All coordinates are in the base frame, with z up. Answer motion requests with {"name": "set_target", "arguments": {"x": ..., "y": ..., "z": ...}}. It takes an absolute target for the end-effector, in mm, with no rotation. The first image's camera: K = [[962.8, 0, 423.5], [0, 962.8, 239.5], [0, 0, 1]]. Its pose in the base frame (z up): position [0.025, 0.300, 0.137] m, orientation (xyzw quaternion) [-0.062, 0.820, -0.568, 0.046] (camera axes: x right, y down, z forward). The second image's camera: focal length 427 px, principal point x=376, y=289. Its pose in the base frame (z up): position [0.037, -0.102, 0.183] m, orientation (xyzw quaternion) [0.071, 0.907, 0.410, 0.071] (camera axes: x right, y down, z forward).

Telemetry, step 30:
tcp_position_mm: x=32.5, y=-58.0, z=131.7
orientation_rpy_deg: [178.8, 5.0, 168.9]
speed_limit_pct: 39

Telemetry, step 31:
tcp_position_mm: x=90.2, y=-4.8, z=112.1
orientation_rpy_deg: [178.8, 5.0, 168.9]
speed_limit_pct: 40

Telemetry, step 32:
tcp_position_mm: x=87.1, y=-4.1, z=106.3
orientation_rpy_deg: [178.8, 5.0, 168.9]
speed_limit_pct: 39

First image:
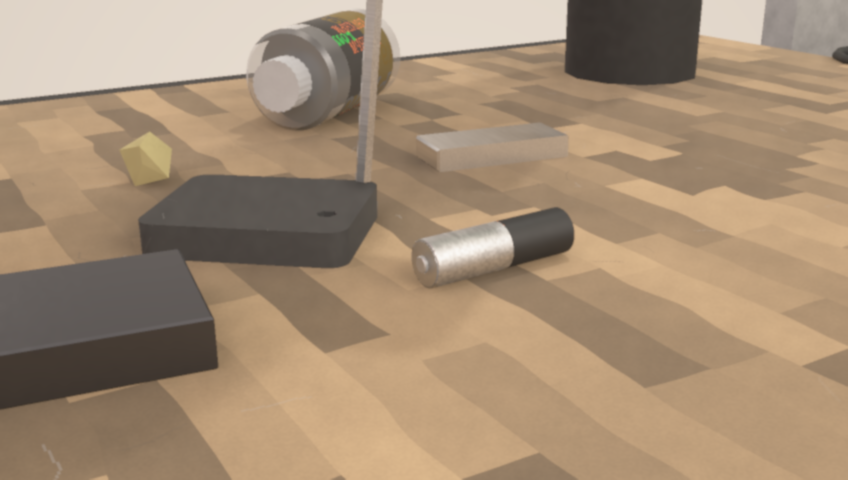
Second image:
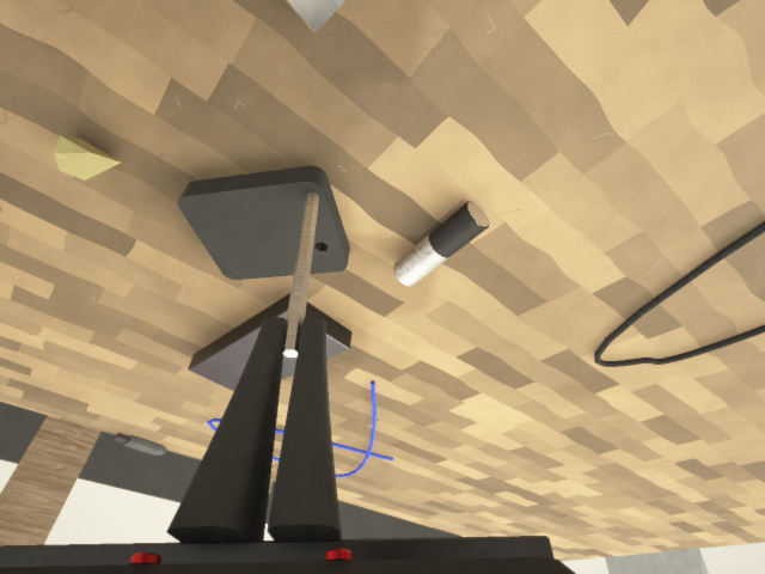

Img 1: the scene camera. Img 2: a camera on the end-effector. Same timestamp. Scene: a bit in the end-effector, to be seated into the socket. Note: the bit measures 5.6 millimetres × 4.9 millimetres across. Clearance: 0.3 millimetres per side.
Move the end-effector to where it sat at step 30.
{"name": "set_target", "arguments": {"x": 32.5, "y": -58.0, "z": 131.7}}
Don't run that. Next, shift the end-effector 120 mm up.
{"name": "set_target", "arguments": {"x": 87.1, "y": -4.1, "z": 226.3}}
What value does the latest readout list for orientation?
[178.8, 5.0, 168.9]
